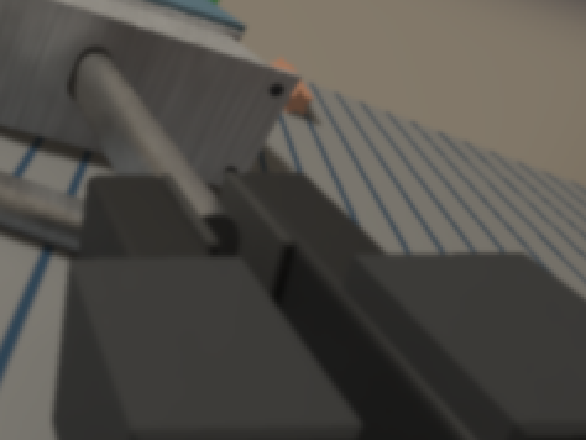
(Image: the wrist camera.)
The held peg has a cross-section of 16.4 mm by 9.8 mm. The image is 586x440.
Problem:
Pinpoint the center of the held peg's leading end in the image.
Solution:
x=93, y=82
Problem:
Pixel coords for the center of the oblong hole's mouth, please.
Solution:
x=89, y=75
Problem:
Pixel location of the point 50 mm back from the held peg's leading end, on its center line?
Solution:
x=142, y=156
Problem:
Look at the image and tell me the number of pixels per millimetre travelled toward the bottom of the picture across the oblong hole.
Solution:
3.4
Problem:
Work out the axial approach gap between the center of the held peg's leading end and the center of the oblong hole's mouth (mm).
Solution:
8.4 mm
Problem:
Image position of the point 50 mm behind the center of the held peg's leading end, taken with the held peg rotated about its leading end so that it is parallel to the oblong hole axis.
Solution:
x=142, y=156
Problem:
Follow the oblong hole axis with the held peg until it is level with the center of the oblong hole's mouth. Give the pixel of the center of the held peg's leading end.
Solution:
x=87, y=73
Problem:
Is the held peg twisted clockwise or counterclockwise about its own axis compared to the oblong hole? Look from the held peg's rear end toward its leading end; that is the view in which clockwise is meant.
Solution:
Counterclockwise
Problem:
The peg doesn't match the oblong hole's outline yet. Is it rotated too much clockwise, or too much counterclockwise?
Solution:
It's rotated too much counterclockwise.
